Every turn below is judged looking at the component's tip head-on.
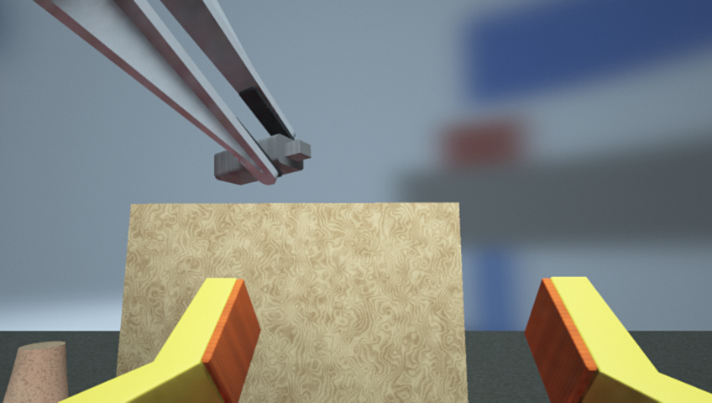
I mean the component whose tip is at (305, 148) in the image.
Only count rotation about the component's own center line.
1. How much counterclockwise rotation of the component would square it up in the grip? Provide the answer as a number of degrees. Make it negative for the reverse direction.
-32.0
